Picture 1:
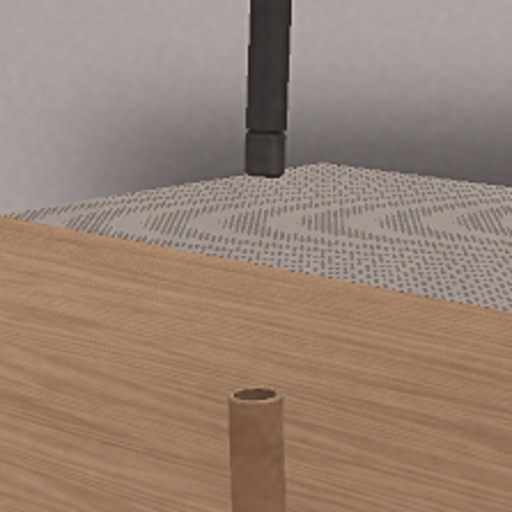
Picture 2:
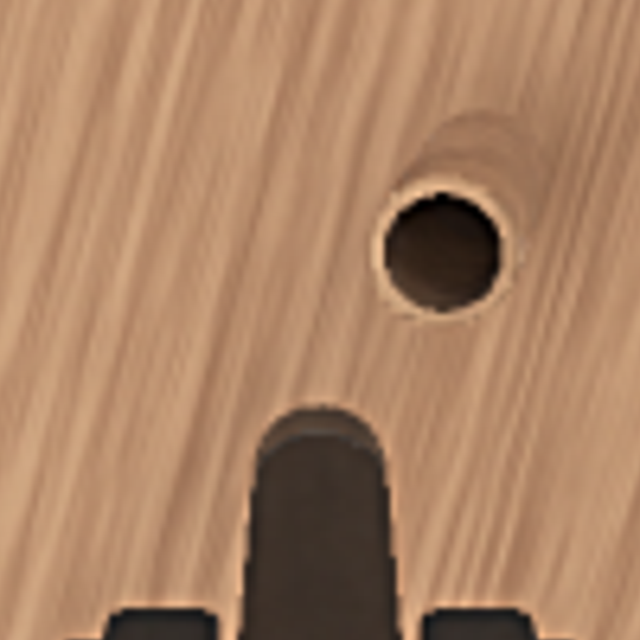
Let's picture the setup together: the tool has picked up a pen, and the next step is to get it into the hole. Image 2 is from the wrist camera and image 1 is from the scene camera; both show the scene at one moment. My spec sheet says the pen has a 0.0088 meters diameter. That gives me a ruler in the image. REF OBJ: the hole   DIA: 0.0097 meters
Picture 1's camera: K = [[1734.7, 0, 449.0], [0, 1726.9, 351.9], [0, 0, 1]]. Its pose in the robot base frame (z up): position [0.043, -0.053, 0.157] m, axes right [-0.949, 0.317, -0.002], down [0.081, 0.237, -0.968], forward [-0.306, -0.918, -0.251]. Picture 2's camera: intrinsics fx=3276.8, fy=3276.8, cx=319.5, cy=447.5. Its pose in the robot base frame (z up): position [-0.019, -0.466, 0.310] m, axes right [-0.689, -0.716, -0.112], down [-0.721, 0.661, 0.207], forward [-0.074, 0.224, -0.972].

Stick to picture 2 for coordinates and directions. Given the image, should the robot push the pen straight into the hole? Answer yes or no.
No. Tilt the pen's back end 6° left, pivoting on its leading end. Move the pen 4.2 mm right and 6.7 mm toward the top of the picture. Then push it straight in.
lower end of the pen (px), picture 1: (264, 176)
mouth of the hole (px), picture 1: (255, 394)
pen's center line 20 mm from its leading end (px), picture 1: (267, 82)
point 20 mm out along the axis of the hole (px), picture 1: (252, 308)
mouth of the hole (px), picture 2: (443, 253)
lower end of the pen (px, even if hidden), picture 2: (320, 466)
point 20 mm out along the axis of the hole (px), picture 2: (422, 293)
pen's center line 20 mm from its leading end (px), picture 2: (320, 541)
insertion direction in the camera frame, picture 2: [0.11, -0.21, 0.97]
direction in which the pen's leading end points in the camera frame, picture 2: [0.00, -0.22, 0.98]
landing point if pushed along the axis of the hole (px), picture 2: (390, 333)
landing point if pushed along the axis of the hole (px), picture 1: (270, 403)
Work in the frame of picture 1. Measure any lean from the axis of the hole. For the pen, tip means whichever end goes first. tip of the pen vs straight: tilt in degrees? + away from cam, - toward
-5°
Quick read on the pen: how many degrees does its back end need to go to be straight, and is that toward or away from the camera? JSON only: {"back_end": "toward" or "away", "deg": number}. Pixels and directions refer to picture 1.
{"back_end": "toward", "deg": 5}
